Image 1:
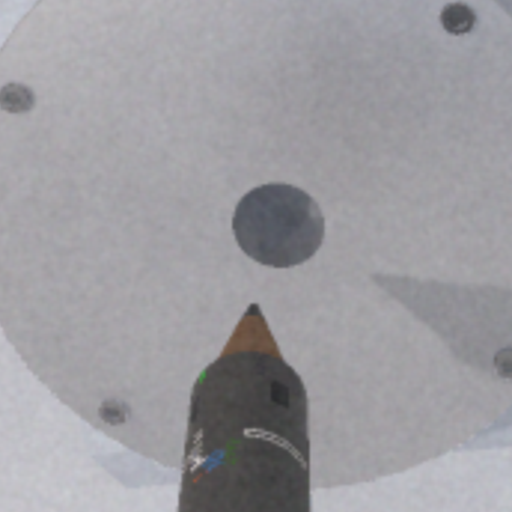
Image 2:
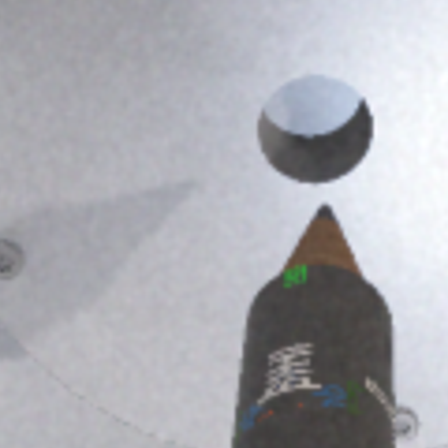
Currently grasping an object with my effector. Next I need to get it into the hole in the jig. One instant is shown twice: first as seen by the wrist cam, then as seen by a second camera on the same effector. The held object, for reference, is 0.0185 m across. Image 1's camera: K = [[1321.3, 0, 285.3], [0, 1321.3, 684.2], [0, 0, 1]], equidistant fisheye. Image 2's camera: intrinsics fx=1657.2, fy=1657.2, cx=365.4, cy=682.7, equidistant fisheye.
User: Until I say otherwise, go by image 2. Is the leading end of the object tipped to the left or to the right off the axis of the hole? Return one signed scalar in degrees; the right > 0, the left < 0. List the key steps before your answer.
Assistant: Leading end at (325, 209)
50 mm back along its center line: (316, 394)
If it were straight, that would be at (344, 359)
The difference has a component of 32.3 px to the left
At about 8.54 px/mm, that's 32.3 / 8.54 = 3.8 mm
Its back end leans asin(3.8 / 50) = 4° that way, so its leading end points to the right
Answer: +4
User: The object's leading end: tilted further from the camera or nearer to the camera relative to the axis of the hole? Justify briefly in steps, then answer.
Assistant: If it were straight, the object would be seen about 21° from end-on
It's seen about 26° from end-on
Its back end leans 26 - 21 = 5° further from the camera, so its leading end points nearer to the camera
Answer: Nearer
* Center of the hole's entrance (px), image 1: (278, 225)
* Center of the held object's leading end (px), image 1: (253, 307)
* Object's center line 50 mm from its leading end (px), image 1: (246, 454)
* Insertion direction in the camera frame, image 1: [0.11, -0.67, 0.73]
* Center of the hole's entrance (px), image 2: (315, 130)
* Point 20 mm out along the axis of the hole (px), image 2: (320, 169)
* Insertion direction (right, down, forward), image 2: [-0.07, -0.60, 0.80]
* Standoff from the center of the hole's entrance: 38.0 mm
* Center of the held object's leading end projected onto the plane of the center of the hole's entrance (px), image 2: (314, 129)
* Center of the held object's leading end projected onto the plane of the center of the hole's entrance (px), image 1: (278, 226)
